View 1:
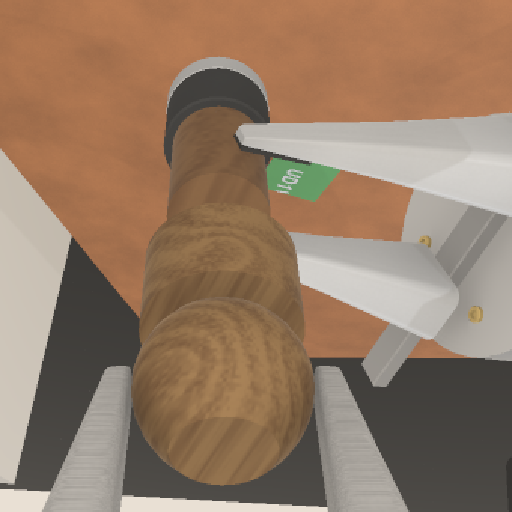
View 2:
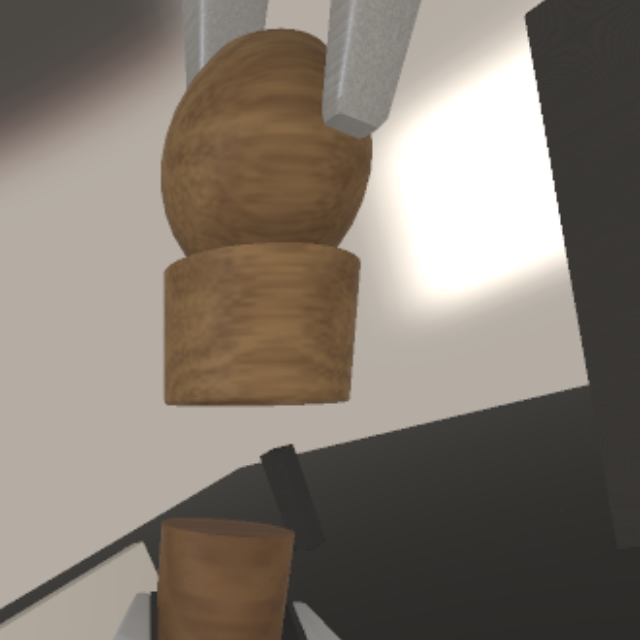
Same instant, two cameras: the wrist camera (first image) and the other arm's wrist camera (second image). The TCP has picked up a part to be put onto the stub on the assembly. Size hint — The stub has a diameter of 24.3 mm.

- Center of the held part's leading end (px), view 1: (221, 263)
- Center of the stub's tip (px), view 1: (218, 218)
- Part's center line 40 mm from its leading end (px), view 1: (223, 412)
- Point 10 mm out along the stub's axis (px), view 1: (218, 242)
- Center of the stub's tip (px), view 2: (227, 526)
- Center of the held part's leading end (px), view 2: (254, 403)
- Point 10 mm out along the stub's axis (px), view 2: (233, 471)
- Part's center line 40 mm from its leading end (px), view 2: (264, 135)
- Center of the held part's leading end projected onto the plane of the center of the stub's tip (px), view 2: (241, 527)
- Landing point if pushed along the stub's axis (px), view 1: (220, 208)
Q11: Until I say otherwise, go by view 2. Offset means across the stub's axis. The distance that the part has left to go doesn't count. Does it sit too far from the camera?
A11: Yes.
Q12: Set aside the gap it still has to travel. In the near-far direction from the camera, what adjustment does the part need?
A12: Move it nearer the camera.
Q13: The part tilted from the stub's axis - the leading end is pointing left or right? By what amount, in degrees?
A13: Right, 4°
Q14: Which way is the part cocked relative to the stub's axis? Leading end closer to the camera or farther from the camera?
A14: Farther
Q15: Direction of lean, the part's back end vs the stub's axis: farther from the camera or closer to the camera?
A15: Closer
